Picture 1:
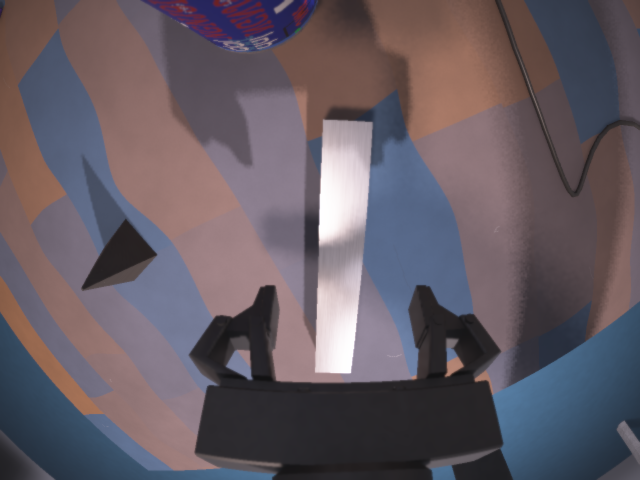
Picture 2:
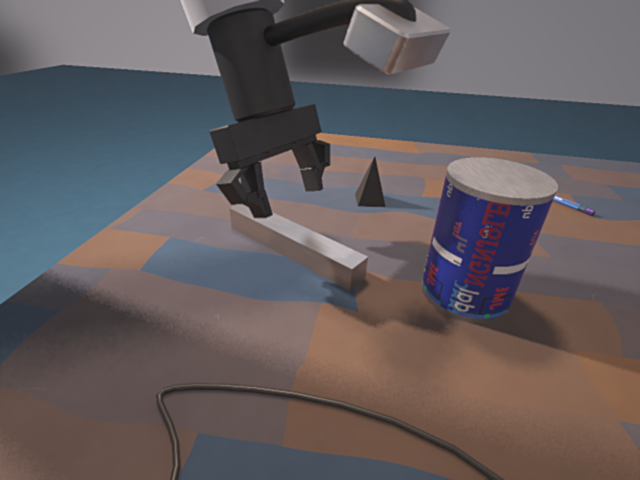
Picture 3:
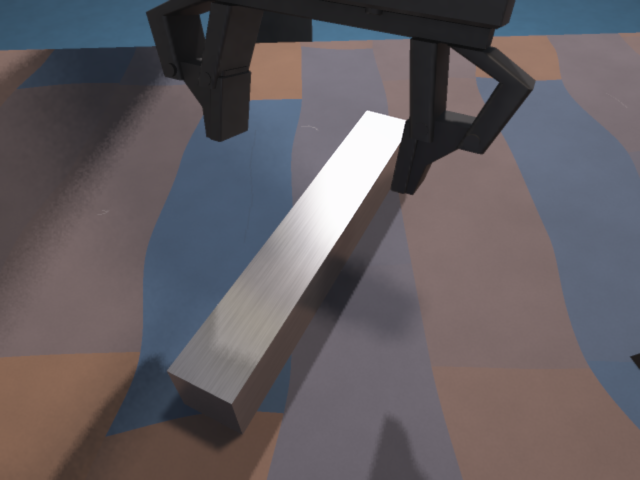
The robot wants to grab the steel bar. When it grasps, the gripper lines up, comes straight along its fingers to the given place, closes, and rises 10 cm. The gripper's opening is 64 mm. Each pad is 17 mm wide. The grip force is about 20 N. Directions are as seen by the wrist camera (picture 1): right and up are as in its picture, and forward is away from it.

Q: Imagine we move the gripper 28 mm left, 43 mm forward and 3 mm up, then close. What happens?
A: A finger hits the steel bar on the way in.

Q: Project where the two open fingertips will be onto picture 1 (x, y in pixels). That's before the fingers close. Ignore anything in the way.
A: (242, 279) and (347, 281)

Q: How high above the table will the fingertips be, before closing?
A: 13 mm

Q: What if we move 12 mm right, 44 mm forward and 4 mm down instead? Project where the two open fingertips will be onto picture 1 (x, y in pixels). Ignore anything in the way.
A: (306, 291) and (409, 290)

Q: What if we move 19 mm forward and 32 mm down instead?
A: (283, 347) and (399, 347)

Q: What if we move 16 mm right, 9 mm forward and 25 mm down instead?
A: (312, 342) and (432, 339)

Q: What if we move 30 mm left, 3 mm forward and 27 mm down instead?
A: (221, 346) and (347, 351)

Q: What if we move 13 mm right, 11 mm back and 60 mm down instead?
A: (306, 421) and (434, 415)

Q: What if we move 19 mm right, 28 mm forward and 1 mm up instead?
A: (317, 287) and (428, 286)

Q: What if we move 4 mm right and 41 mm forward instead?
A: (293, 285) and (398, 285)
